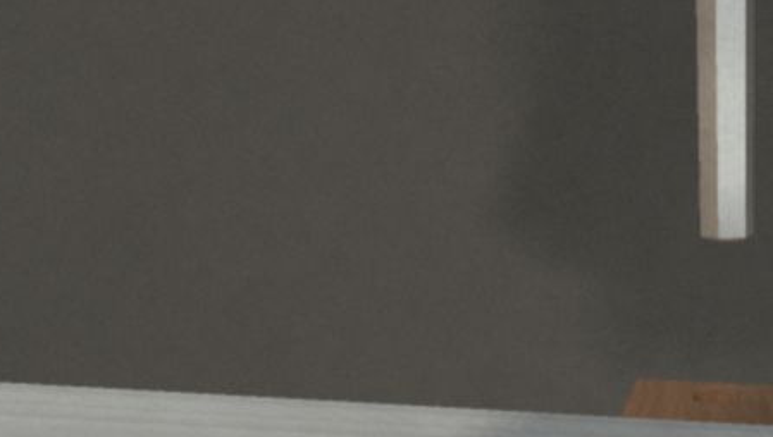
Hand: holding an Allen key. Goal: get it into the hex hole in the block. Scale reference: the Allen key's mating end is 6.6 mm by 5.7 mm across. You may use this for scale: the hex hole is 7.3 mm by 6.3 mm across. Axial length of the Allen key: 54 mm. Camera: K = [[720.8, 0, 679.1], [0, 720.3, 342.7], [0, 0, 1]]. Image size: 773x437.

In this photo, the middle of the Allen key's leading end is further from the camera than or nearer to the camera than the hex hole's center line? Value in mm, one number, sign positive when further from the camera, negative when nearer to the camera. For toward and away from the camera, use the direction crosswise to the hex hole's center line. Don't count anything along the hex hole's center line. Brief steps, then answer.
Tip at (727, 238), hex hole at (717, 397)
Gap along the axis ≈ 21.0 mm
Pushed straight in, it lands at (717, 401)
Its miss has a component of 4.3 px nearer to the camera
Scale that way ≈ 2.14 px/mm
Offset = 4.3 / 2.14 = 2.0 mm
=> -2.0
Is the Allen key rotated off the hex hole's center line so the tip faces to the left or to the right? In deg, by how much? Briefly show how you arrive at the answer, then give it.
Tip at (727, 238)
20 mm back along its center line: (725, 65)
If it were straight, that would be at (737, 66)
The difference has a component of 11.4 px to the left
At about 8.58 px/mm, that's 11.4 / 8.58 = 1.3 mm
Its rear end leans asin(1.3 / 20) = 4° that way, so its tip points to the right
=> right, 4°
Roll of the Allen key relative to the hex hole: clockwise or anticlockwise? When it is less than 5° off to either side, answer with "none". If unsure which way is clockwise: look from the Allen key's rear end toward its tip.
clockwise
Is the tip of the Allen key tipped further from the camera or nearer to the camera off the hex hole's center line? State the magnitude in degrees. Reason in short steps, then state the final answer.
If it were straight, the Allen key would be seen about 87° from end-on
It's seen about 82° from end-on
Its rear end leans 87 - 82 = 5° nearer to the camera, so its tip points further from the camera
=> further, 5°
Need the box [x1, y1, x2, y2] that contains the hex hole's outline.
[692, 390, 741, 405]
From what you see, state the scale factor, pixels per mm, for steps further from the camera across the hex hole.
2.1
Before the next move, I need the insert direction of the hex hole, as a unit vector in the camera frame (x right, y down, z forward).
[-0.05, 0.98, 0.21]
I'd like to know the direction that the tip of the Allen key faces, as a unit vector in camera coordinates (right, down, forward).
[0.03, 0.96, 0.27]
